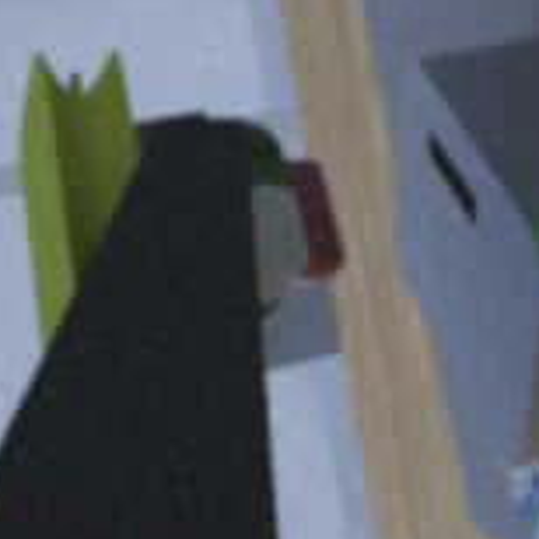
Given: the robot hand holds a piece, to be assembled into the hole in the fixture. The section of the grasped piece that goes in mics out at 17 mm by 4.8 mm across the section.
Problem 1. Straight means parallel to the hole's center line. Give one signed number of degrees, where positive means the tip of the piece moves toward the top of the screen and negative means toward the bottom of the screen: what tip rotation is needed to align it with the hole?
9
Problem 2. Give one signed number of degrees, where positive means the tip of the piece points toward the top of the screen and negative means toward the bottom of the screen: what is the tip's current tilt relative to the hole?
-9
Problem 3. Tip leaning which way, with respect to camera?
Away from the camera.
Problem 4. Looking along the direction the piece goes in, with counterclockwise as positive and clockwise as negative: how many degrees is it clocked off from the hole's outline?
-20°
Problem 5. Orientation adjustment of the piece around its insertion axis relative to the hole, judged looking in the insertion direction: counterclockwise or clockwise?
counterclockwise
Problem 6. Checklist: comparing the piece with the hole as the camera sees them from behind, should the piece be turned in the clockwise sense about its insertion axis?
No
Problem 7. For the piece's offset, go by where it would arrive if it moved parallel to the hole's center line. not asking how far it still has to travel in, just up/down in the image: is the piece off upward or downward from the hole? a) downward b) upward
a
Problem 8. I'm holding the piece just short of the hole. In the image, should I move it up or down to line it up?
up
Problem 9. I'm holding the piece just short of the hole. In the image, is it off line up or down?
down
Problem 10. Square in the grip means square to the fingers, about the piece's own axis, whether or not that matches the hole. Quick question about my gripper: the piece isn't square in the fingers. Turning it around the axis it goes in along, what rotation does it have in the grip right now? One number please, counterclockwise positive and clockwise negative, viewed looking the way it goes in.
-20°
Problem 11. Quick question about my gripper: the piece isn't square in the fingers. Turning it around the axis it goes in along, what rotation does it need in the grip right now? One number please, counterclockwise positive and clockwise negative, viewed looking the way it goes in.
20°
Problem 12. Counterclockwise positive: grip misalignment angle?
-20°
